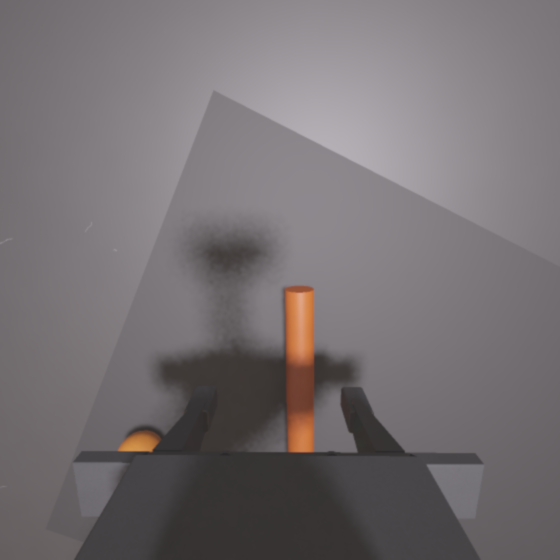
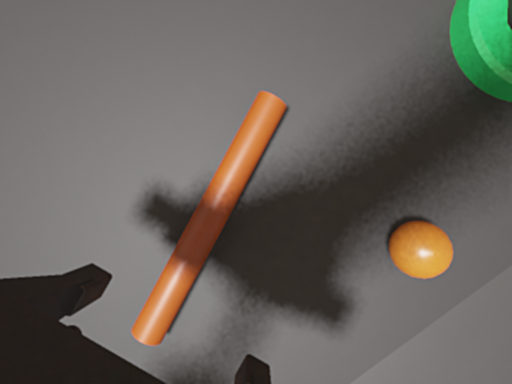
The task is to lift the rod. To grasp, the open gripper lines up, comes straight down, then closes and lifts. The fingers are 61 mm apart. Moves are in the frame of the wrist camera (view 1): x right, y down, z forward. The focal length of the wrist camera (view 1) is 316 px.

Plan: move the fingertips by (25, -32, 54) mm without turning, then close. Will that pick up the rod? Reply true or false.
true

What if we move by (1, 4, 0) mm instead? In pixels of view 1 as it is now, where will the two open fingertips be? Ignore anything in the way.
(219, 404) and (342, 405)

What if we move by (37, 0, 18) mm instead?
(290, 384) and (400, 384)
